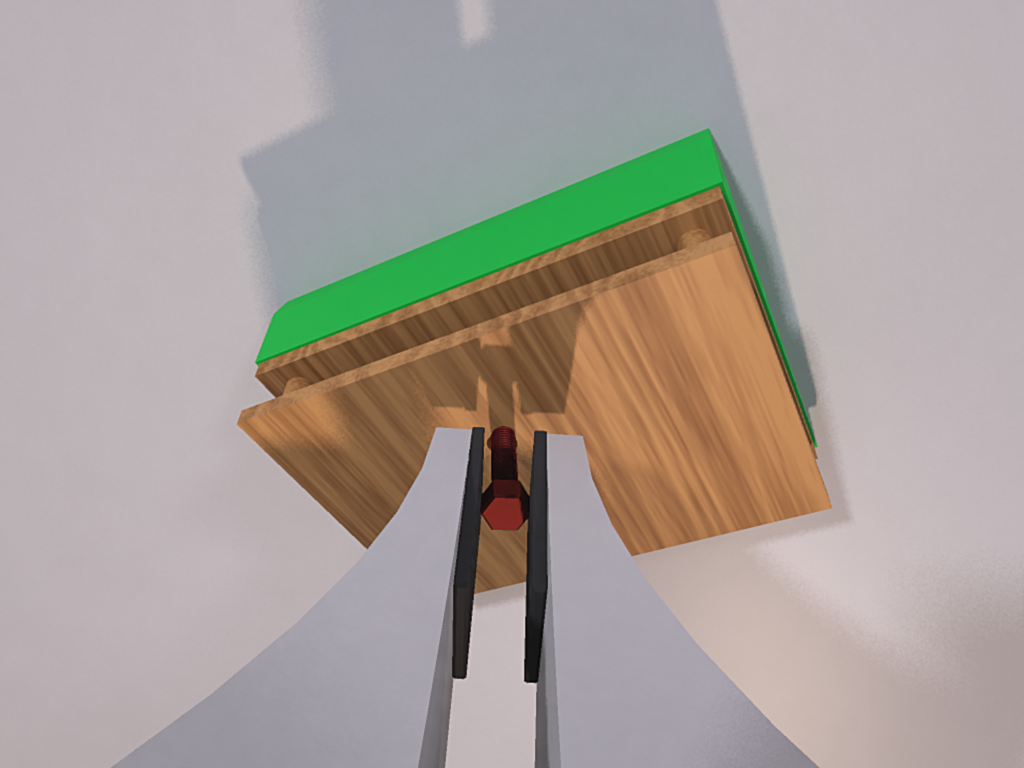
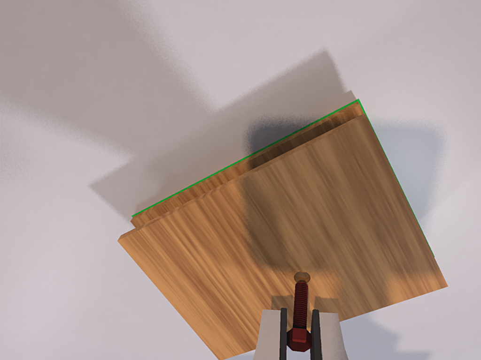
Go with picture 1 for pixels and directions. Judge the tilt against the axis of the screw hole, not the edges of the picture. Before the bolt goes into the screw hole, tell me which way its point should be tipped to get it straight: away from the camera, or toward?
Toward

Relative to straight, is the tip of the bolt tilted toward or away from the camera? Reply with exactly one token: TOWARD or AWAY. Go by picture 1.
AWAY

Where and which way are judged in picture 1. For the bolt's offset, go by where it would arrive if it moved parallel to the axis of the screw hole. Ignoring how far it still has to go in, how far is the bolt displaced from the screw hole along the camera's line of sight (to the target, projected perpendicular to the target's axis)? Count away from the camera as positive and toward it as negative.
-2.5 mm

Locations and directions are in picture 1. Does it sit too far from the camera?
No.

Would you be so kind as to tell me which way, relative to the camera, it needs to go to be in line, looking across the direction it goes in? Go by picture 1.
Away from the camera

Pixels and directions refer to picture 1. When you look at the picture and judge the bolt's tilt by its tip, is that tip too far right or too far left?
The tip is too far left.
